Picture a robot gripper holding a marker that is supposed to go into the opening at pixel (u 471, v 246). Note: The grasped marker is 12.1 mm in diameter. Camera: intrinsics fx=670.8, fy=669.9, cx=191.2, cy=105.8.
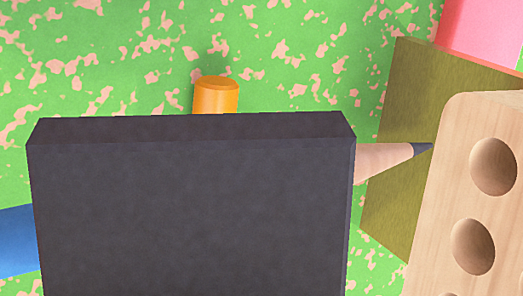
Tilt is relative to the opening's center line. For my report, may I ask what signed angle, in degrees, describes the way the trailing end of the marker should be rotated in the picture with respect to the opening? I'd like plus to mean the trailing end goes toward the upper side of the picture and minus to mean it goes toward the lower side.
+6°

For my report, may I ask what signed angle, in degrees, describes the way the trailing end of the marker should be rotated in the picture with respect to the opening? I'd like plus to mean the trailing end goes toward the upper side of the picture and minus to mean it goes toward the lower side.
+6°

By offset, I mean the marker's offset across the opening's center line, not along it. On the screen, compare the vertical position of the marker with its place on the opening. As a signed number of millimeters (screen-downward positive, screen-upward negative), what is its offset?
-23.9 mm

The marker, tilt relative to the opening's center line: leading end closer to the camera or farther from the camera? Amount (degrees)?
5° closer

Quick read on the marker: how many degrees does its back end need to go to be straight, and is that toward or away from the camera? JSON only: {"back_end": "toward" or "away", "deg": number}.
{"back_end": "toward", "deg": 5}
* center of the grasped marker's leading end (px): (431, 145)
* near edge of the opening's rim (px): (494, 245)
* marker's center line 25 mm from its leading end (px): (340, 166)
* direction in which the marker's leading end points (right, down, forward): [0.92, -0.16, 0.36]

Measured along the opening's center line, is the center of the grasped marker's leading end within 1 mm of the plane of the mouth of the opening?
no
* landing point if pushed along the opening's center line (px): (454, 143)
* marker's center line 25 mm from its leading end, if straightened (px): (342, 152)
